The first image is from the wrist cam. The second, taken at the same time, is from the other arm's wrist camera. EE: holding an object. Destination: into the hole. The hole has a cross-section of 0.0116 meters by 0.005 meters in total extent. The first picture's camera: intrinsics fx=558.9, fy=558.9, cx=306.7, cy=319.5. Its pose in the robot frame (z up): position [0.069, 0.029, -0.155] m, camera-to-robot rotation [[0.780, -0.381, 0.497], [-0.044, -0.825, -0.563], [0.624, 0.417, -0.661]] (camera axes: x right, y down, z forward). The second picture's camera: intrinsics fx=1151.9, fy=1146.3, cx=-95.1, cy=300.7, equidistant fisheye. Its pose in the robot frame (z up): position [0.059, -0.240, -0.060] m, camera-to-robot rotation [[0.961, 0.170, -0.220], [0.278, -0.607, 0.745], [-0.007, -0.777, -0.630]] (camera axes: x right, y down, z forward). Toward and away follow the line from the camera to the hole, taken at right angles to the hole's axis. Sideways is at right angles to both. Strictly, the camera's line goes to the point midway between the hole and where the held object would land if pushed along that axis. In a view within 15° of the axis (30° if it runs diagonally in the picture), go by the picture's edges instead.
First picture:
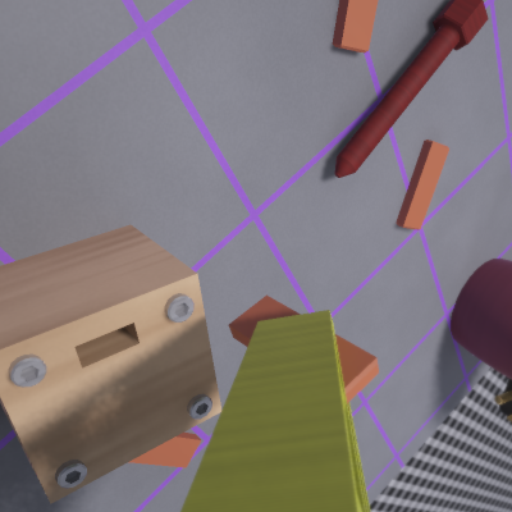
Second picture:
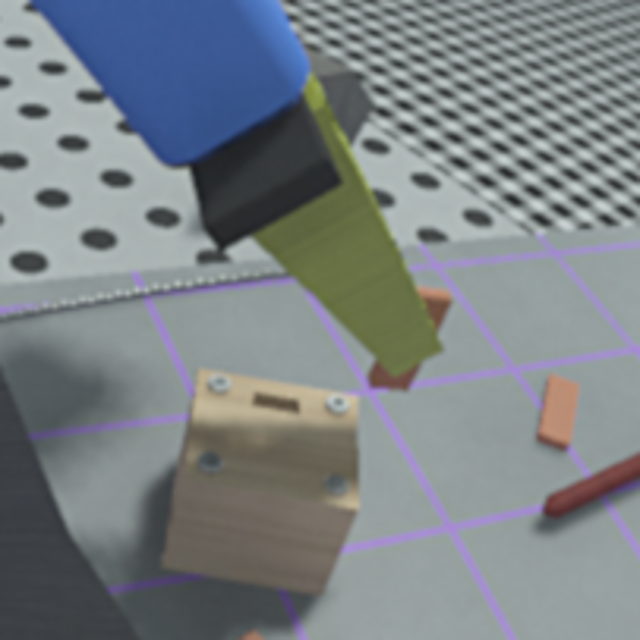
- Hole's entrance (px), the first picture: (108, 345)
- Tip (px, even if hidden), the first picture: (248, 314)
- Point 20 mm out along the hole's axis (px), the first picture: (155, 398)
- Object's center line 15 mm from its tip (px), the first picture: (300, 347)
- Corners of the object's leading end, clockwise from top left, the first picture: (229, 323), (263, 297), (265, 306), (232, 332)
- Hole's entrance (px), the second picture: (276, 402)
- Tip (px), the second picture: (386, 386)
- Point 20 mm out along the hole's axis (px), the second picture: (293, 340)
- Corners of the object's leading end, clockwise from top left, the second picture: (368, 381), (401, 384), (404, 391), (370, 388)
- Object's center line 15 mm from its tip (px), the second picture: (408, 340)
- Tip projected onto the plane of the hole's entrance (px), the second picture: (375, 417)
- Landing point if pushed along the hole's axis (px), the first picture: (220, 294)

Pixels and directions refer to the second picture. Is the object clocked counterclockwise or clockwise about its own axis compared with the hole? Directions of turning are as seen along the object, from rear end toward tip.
Counterclockwise

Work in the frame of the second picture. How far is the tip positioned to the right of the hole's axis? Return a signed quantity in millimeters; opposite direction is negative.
24.2

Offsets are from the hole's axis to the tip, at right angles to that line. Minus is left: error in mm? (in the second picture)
24.2 mm

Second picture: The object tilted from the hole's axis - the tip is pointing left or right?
Left

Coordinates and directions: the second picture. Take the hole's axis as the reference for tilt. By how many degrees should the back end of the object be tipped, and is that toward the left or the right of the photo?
5.6°, toward the left.

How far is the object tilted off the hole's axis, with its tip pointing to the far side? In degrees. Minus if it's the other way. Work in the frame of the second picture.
0.0
